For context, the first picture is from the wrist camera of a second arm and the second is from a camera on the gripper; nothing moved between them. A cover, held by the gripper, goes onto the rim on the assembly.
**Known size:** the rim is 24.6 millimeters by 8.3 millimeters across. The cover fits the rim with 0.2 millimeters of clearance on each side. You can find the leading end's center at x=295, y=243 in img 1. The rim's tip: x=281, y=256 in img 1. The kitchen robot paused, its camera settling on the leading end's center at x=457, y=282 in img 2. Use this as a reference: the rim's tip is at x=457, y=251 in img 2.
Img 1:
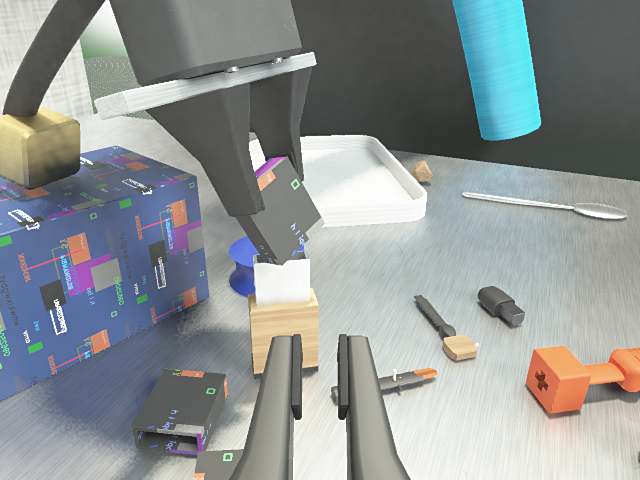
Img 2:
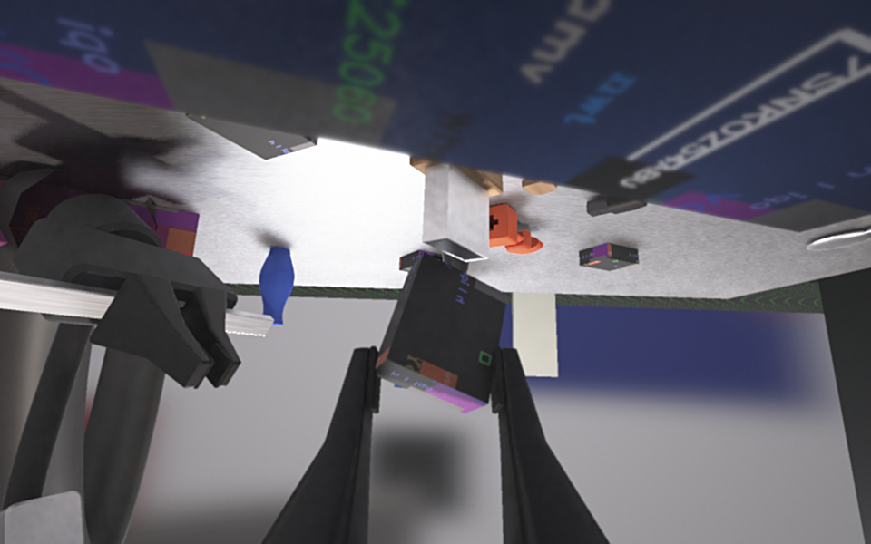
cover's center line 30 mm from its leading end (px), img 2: x=433, y=371
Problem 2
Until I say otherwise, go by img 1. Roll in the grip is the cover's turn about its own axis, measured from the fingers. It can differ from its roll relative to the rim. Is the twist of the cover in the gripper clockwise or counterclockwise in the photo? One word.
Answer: clockwise
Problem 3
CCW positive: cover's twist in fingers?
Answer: -26°
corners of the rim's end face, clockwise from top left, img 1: x=252, y=254, x=306, y=250, x=309, y=258, x=254, y=263
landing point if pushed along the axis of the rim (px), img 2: x=457, y=257
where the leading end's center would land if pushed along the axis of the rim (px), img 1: x=296, y=259
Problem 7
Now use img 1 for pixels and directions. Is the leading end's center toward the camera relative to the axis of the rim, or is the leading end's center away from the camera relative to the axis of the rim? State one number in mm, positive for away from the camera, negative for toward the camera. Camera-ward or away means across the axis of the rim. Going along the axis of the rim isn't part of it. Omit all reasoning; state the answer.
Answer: -3
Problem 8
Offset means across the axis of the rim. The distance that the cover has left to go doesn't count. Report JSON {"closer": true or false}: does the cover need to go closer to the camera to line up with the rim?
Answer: {"closer": false}
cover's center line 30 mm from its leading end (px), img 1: x=261, y=186
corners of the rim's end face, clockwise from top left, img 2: x=421, y=242, x=447, y=237, x=489, y=258, x=465, y=261
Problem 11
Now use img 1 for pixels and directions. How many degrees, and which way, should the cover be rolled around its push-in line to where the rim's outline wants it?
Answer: 34° clockwise.
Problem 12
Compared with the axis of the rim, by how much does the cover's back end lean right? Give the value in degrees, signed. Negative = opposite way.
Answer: -27
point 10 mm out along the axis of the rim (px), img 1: x=280, y=236
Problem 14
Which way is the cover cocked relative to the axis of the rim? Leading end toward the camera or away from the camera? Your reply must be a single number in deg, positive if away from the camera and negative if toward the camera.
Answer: 1
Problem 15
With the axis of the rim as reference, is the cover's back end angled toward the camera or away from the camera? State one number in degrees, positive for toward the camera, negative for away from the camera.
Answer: 1
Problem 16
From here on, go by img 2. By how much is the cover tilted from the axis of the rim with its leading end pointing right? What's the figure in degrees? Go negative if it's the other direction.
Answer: 11
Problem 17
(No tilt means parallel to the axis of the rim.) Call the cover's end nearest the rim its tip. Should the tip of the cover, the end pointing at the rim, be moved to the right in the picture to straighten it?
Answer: No
